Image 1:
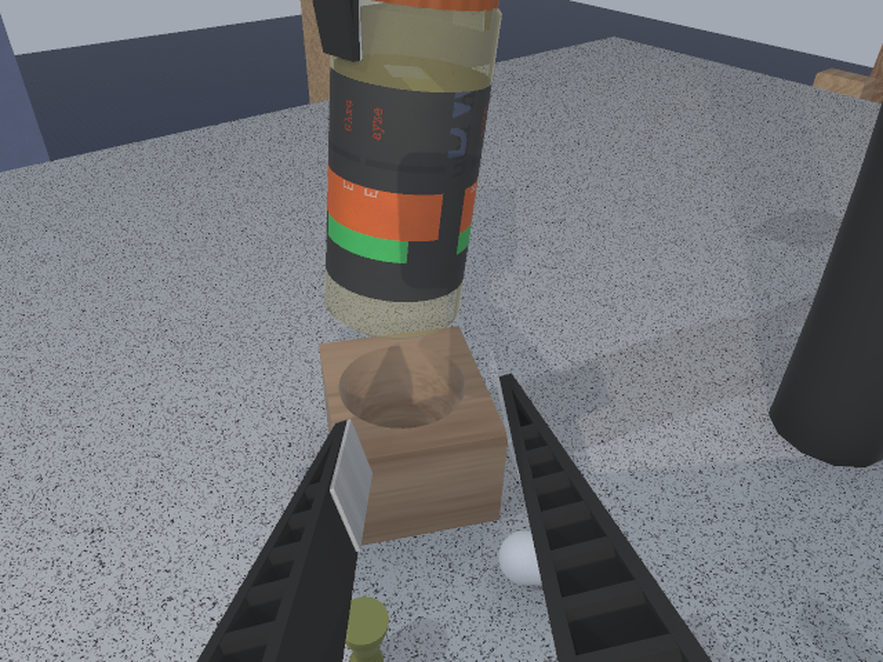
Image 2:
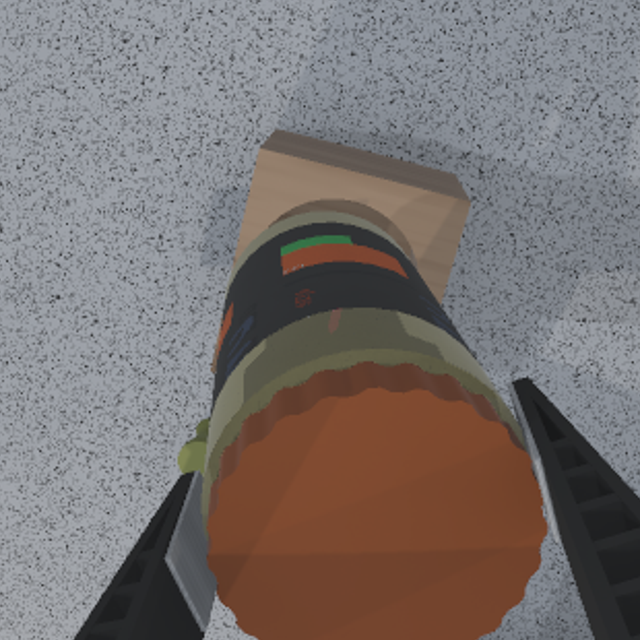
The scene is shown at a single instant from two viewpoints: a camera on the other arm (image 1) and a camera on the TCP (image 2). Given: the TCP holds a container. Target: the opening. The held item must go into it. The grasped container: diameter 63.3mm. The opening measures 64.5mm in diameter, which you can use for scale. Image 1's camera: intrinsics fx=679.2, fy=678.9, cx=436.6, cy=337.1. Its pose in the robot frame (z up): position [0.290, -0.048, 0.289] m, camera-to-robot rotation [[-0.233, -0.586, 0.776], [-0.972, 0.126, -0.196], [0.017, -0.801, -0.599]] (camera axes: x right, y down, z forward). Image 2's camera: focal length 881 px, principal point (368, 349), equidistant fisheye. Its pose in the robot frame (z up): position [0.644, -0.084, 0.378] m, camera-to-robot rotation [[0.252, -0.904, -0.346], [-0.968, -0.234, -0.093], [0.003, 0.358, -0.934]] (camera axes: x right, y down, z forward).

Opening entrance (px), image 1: (402, 384)
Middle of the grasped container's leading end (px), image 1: (392, 304)
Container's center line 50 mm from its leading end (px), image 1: (400, 205)
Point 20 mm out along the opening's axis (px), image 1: (401, 353)
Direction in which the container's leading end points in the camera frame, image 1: [-0.11, 0.84, 0.53]
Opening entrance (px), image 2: (333, 283)
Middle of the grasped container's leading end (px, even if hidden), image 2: (322, 306)
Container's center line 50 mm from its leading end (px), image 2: (335, 359)
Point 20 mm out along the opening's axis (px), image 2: (331, 299)
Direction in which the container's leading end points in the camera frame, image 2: [-0.12, -0.33, 0.93]
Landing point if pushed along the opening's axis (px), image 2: (328, 267)
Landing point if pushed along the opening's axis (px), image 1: (394, 378)

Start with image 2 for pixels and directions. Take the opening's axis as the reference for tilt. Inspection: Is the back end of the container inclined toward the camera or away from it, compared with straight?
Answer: The back end is inclined 2° toward the camera.

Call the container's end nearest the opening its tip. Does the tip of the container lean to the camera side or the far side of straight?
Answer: It leans to the far side, by 2°.

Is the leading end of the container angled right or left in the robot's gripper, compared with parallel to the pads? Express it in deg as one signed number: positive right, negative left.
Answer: -7

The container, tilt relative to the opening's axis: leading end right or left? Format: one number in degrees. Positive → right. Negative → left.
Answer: -6

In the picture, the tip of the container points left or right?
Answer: left

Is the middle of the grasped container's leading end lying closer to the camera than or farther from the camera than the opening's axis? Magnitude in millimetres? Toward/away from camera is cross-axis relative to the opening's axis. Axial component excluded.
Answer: Closer, 5.6 mm

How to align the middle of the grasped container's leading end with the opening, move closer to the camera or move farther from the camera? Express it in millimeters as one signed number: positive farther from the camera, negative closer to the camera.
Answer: 5.6
